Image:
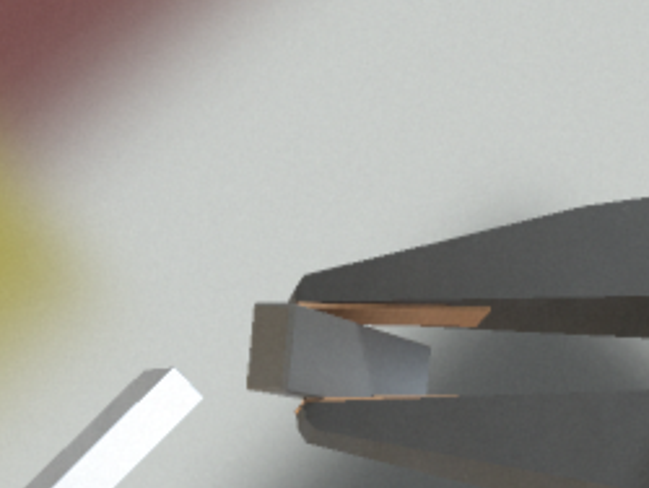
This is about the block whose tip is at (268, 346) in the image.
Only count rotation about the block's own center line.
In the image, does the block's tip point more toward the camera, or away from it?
Toward
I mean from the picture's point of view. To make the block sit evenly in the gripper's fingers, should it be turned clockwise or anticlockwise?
Anticlockwise
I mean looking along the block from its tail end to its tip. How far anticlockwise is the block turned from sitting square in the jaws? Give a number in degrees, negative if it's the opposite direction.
+16
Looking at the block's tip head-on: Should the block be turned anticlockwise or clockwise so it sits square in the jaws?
Anticlockwise
